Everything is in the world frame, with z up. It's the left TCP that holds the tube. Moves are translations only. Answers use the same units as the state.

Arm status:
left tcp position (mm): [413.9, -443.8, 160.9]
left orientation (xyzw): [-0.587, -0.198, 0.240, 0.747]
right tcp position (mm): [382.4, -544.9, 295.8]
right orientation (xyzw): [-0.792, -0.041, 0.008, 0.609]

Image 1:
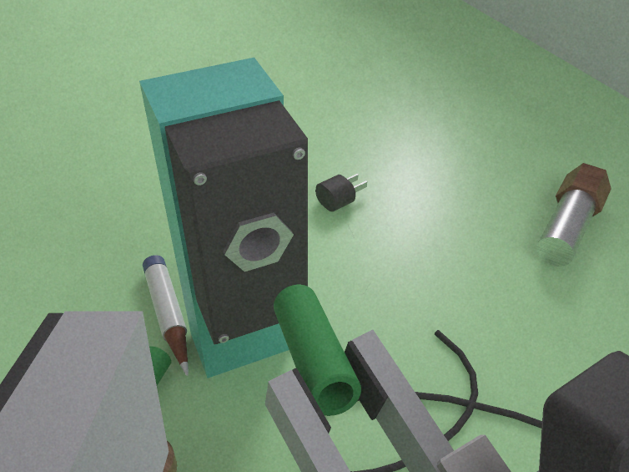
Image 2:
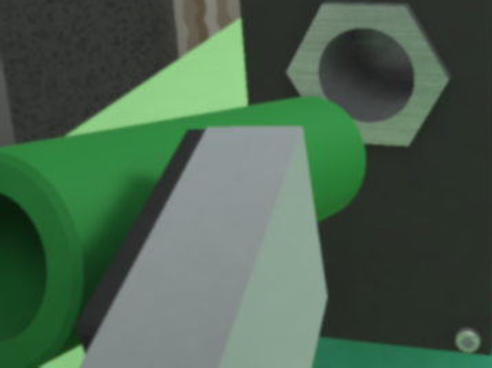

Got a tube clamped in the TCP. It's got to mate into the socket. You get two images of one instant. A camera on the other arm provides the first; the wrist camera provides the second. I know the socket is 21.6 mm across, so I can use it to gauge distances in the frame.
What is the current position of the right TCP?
[382.4, -544.9, 295.8]
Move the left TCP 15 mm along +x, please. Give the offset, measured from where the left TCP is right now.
[15.0, 0.0, 0.0]
